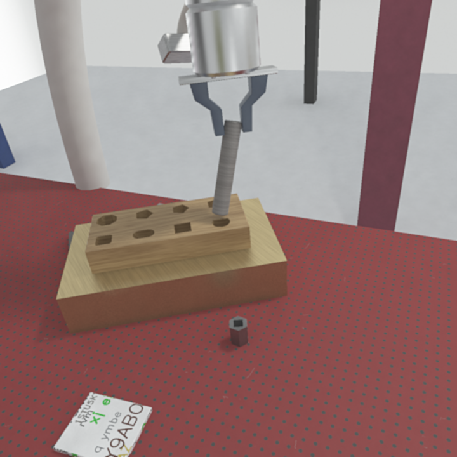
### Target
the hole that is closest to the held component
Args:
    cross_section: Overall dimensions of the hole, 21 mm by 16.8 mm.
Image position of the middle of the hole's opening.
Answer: [221, 221]
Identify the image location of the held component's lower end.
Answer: [219, 213]
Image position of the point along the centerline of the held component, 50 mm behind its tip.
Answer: [226, 171]
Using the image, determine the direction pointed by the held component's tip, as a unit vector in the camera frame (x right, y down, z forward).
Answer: [-0.15, 0.94, 0.31]
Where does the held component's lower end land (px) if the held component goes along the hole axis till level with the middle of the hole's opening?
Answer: [220, 219]
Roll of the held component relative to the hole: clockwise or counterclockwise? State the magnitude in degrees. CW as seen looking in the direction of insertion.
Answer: counterclockwise, 26.7°
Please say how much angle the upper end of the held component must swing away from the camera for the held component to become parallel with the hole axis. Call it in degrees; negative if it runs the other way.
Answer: -14.6
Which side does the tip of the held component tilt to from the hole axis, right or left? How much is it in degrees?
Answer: left, 14.0°
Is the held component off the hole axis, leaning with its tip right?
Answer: no
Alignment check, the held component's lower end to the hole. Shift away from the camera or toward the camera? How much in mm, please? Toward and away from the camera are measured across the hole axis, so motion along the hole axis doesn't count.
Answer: toward, 4.8 mm
